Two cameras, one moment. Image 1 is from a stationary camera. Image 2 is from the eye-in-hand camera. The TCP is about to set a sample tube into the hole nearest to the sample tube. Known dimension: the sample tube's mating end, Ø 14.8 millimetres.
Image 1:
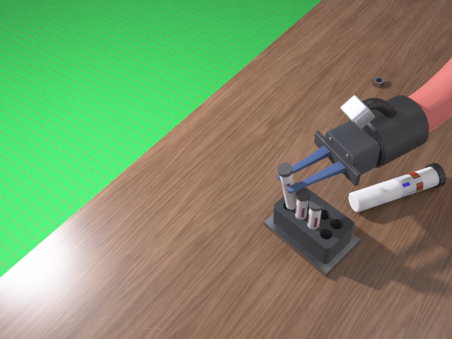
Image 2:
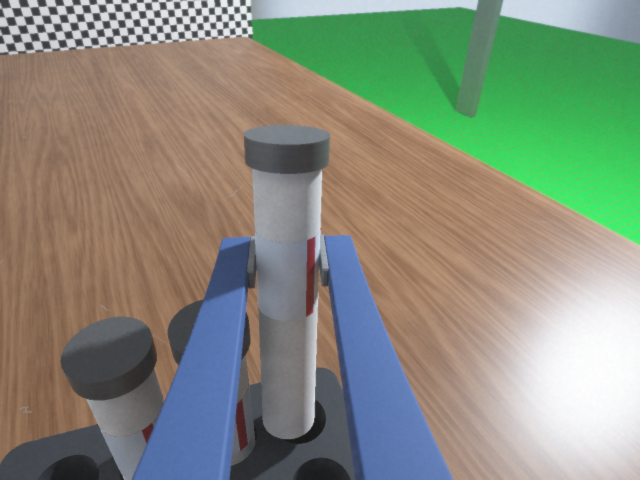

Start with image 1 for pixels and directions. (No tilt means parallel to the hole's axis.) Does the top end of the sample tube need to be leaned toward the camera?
No
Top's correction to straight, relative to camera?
5° away from the camera.
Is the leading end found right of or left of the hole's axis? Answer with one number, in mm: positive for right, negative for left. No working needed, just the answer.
+4
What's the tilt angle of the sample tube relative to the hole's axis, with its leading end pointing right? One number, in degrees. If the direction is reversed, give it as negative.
+8
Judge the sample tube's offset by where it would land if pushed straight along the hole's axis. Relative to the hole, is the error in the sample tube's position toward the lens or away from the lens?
Toward the lens
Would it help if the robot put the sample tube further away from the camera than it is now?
Yes
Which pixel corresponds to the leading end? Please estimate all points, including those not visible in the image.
(291, 205)
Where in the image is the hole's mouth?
(289, 205)
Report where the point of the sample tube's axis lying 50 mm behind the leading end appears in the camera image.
(287, 183)
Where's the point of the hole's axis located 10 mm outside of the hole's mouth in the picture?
(289, 200)
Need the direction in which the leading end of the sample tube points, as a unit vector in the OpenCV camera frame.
[0.20, 0.60, 0.77]
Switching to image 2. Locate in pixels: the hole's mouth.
(299, 418)
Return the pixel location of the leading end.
(288, 419)
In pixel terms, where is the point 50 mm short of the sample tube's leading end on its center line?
(287, 269)
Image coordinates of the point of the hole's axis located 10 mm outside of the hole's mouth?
(299, 397)
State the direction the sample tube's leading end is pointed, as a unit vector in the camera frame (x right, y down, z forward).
[-0.03, 0.90, 0.44]
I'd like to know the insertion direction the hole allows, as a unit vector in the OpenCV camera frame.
[-0.03, 0.81, 0.58]
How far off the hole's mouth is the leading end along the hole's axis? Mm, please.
3 mm
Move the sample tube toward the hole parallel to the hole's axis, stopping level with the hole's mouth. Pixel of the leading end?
(288, 425)
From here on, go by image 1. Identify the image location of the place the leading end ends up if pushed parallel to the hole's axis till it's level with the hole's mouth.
(291, 206)
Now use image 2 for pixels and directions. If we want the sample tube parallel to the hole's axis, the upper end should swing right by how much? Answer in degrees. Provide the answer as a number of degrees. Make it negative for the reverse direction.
-1
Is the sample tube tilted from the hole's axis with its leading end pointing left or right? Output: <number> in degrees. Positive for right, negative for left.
-1
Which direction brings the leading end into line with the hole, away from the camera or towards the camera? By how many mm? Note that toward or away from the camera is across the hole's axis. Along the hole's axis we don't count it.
Away, 2 mm
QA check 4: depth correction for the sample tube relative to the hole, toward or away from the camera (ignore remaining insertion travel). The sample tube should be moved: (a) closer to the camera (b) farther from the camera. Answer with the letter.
b
